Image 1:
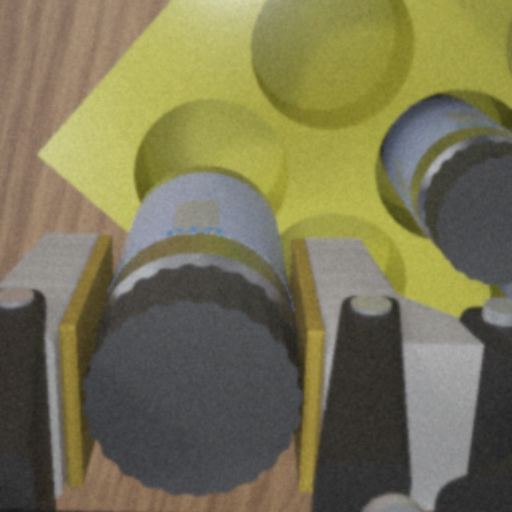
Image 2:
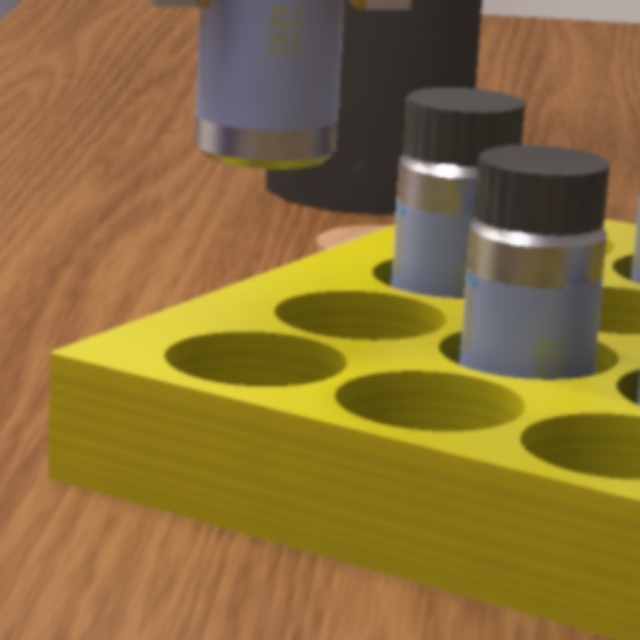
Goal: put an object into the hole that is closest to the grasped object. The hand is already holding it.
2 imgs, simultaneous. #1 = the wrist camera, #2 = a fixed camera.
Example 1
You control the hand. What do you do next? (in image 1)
It's lined up and straight, so guide it straight in.
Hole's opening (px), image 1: x=211, y=176
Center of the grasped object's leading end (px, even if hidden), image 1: x=205, y=233
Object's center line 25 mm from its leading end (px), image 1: x=202, y=281
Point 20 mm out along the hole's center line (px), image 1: x=208, y=201
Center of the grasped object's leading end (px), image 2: x=264, y=156
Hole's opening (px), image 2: x=255, y=358
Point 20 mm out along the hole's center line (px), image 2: x=259, y=260
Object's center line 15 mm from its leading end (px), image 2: x=268, y=78
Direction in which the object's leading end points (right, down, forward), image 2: [-0.04, 0.94, 0.34]
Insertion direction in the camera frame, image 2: [-0.04, 0.93, 0.36]
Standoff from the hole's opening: 40.6 mm
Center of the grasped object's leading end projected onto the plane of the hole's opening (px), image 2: x=255, y=358
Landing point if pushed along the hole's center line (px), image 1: x=211, y=176
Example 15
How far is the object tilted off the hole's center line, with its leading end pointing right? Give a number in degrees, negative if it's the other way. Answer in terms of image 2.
0
